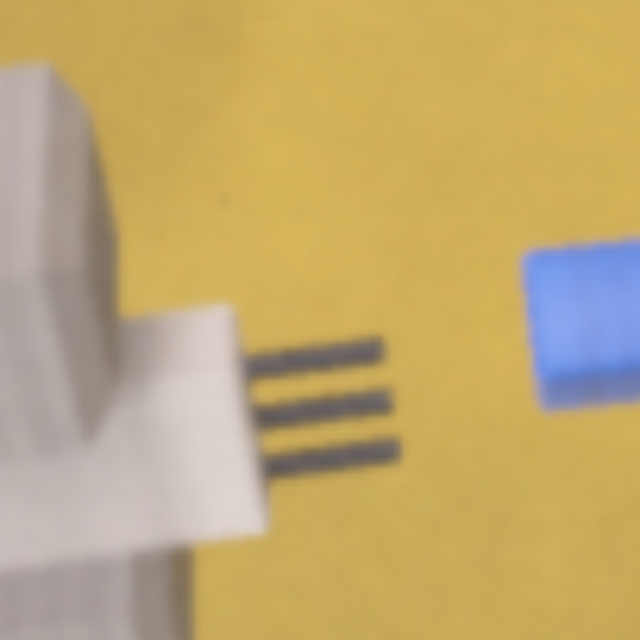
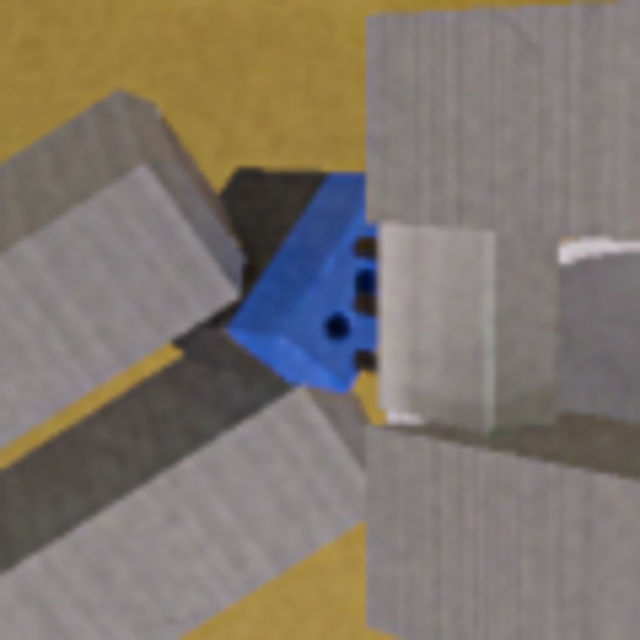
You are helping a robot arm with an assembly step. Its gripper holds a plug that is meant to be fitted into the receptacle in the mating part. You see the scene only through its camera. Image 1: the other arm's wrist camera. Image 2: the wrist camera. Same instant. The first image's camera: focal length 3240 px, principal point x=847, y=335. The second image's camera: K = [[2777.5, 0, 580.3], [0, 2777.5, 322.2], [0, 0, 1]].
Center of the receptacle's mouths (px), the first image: x=530, y=335
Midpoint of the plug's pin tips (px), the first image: x=393, y=400
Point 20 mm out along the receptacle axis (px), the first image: x=126, y=379
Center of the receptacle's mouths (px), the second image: x=369, y=283
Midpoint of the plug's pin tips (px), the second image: x=361, y=304
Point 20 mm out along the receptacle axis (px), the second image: x=530, y=301
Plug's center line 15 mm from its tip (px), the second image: x=476, y=321
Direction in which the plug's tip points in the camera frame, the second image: [-0.51, -0.07, 0.86]
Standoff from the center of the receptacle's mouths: 7.0 mm
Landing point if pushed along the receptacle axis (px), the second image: x=310, y=297
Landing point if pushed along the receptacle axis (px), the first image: x=536, y=384
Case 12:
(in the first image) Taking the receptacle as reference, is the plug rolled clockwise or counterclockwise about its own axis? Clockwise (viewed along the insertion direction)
Counterclockwise
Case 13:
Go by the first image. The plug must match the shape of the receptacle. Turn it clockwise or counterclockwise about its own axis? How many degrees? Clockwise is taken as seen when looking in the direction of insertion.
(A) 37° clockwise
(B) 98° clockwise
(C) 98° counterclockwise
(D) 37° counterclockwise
A
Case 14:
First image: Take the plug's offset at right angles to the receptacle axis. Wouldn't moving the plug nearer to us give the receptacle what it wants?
No
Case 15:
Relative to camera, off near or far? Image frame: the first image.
Near
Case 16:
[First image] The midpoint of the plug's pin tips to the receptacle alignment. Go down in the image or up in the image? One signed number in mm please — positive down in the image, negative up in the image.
-2.5
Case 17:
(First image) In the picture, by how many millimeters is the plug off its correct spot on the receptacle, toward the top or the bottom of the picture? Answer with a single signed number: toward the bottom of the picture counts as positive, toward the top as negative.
+2.5 mm
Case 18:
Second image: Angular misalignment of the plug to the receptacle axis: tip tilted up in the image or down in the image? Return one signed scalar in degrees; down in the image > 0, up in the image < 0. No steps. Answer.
0
